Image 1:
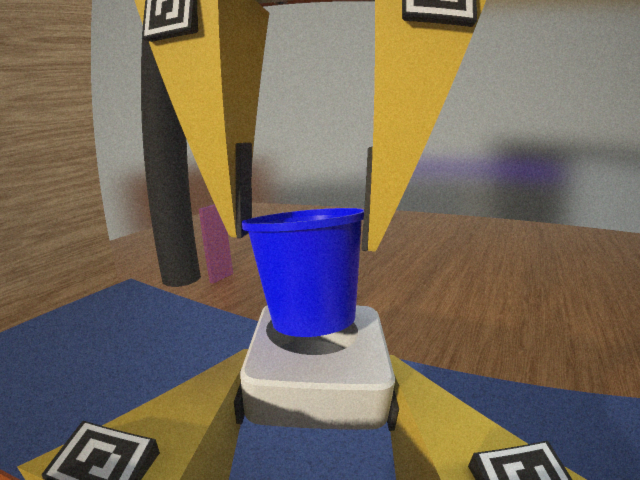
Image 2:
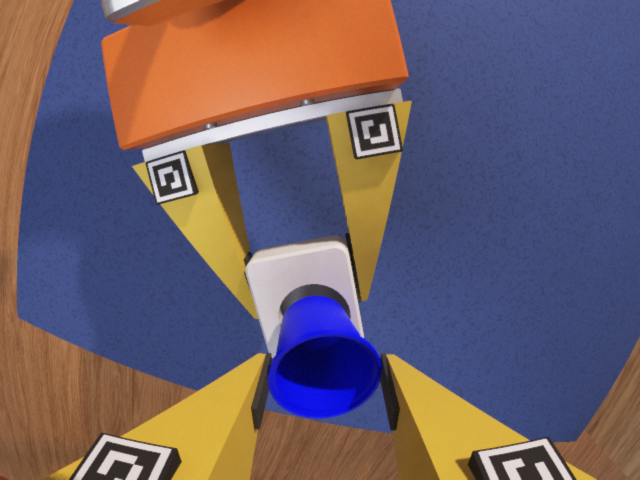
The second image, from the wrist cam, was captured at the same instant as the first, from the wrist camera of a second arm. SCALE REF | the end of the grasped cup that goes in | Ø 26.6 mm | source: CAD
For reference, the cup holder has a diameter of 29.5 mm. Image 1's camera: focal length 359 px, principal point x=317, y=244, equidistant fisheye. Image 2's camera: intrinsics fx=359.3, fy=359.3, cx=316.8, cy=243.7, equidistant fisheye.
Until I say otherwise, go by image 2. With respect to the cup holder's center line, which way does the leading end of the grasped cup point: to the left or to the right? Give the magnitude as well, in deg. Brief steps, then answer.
Leading end at x=314, y=324
30 mm back along its center line: x=324, y=373
If it were straight, that would be at x=311, y=366
The difference has a component of 13.8 px to the right
At about 3.03 px/mm, that's 13.8 / 3.03 = 4.6 mm
Its rear end leans asin(4.6 / 30) = 9° that way, so its leading end points to the left
Answer: 9° left
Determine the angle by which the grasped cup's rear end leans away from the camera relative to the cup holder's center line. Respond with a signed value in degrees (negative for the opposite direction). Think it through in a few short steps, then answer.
Leading end at x=314, y=324
30 mm back along its center line: x=324, y=373
If it were straight, that would be at x=311, y=366
The difference has a component of 6.0 px further from the camera
At about 2.43 px/mm, that's 6.0 / 2.43 = 2.5 mm
Its rear end leans asin(2.5 / 30) = 5° that way, so its leading end points nearer to the camera
Answer: 5
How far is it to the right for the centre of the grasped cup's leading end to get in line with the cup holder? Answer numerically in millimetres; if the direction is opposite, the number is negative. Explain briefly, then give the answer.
Leading end at x=314, y=324, cup holder at x=314, y=317
Gap along the axis ≈ 2.4 mm
Pushed straight in, it lands at x=314, y=321
Its miss has a component of 0.3 px to the right
Scale that way ≈ 2.45 px/mm
Offset = 0.3 / 2.45 = 0.1 mm
Answer: -0.1
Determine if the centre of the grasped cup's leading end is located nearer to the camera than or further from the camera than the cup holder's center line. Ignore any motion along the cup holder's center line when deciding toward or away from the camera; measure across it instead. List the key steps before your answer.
Image 2: leading end at x=314, y=324, cup holder at x=314, y=317
Image 1: leading end at x=313, y=319, cup holder at x=312, y=329
Let g be the gap along the axis, d the offset away from image 2's camera, and s the offset to the right in image 2
s ≈ 0.1 mm
In image 2 it looks 2.9 mm out along the axis: 0.45 g + 0.89 d = 2.9
In image 1 it looks 3.1 mm out along the axis: 0.86 g + 0.49 d + 0.15 s = 3.1
Solving: g = 2.4 mm, d = 2.0 mm
Answer: further
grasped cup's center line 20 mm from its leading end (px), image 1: x=308, y=259
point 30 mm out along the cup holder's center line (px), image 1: x=315, y=238
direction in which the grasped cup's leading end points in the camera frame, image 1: [0.09, 0.98, 0.17]
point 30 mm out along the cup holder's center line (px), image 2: x=311, y=357
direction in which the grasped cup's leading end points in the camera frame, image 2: [-0.12, -0.35, 0.93]
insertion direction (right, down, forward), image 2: [0.03, -0.26, 0.97]
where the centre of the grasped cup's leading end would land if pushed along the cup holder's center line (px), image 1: x=313, y=326
